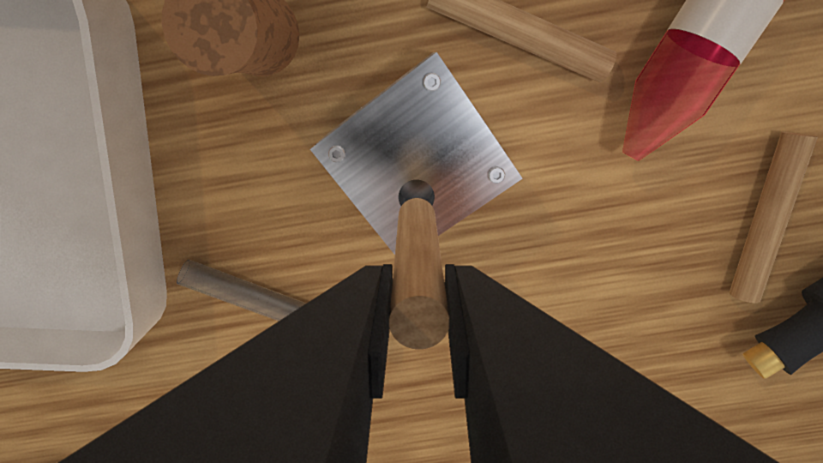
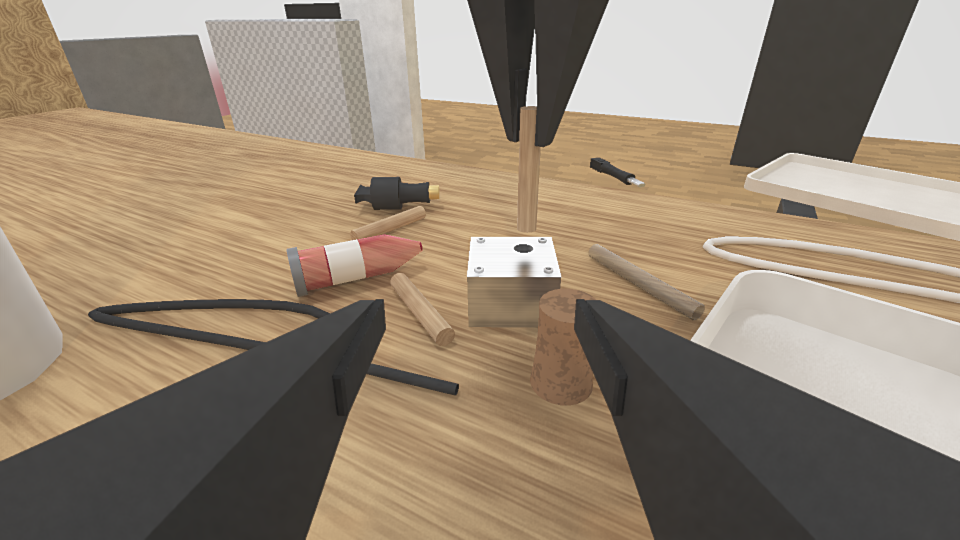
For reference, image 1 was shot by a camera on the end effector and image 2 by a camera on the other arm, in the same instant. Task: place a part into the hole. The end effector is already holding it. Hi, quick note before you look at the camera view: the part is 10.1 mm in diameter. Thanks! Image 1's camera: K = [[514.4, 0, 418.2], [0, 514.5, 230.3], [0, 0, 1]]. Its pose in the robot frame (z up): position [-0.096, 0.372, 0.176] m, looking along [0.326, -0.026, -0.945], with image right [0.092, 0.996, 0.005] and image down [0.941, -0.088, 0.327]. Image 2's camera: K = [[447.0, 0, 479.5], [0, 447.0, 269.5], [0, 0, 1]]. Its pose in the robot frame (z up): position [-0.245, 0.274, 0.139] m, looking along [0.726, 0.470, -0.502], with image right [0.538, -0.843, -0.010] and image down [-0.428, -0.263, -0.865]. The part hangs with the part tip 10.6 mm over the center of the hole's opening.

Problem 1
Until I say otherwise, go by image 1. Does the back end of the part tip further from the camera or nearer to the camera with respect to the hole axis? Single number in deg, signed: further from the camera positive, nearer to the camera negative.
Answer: 0
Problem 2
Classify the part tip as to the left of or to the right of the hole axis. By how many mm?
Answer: 0.1 mm right
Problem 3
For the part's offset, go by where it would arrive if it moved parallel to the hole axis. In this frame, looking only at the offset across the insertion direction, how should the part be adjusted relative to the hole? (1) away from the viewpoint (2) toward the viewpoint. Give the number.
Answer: 2
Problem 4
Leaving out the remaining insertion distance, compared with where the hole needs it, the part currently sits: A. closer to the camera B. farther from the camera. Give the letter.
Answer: B
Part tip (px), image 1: (416, 215)
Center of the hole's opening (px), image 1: (416, 197)
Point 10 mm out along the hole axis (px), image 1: (416, 206)
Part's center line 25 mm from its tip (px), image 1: (417, 248)
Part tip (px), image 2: (526, 228)
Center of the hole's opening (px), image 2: (523, 248)
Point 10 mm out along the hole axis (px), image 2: (524, 231)
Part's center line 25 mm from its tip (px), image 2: (528, 182)
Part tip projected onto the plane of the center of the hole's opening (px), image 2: (525, 246)
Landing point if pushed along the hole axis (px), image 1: (416, 205)
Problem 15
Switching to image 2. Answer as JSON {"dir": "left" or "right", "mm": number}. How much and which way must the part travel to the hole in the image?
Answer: {"dir": "left", "mm": 1.2}
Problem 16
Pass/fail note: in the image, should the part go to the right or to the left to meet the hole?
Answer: To the left
